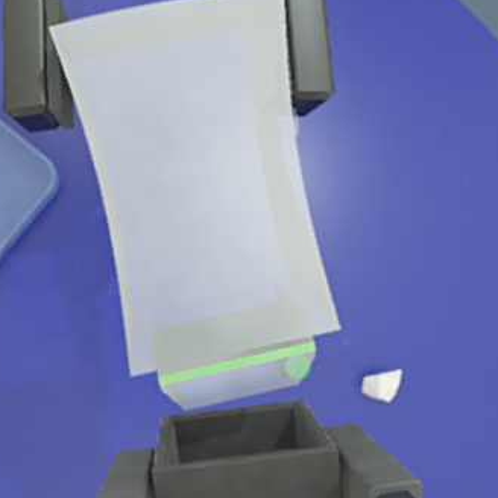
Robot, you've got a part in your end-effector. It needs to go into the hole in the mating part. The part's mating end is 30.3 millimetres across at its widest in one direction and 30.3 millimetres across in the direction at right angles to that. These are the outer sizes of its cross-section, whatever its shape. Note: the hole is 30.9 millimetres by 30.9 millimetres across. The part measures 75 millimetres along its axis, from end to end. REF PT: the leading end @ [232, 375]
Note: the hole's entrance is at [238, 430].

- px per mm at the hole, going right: 4.4
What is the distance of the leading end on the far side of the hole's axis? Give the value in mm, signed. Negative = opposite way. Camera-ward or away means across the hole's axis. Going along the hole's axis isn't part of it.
0
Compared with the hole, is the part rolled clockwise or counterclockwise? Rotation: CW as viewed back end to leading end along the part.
counterclockwise
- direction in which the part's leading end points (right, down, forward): [0.19, 0.91, 0.38]
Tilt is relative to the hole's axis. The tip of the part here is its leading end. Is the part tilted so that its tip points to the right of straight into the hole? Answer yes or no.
yes
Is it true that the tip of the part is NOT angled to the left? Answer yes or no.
yes
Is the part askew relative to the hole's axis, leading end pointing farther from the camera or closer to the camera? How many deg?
farther, 10°
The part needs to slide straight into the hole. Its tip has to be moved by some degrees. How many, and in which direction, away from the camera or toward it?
10 degrees, toward the camera.
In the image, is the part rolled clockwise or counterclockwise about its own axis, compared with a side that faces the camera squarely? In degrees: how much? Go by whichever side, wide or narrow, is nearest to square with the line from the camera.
counterclockwise, 5°
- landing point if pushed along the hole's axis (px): [238, 430]
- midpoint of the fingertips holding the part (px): [170, 111]
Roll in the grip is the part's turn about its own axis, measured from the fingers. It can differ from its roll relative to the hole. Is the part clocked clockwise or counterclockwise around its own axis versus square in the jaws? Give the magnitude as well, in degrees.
counterclockwise, 1°
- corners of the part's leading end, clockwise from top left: [177, 368], [272, 346], [298, 384], [185, 410]
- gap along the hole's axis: 13 mm
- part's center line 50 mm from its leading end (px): [187, 146]
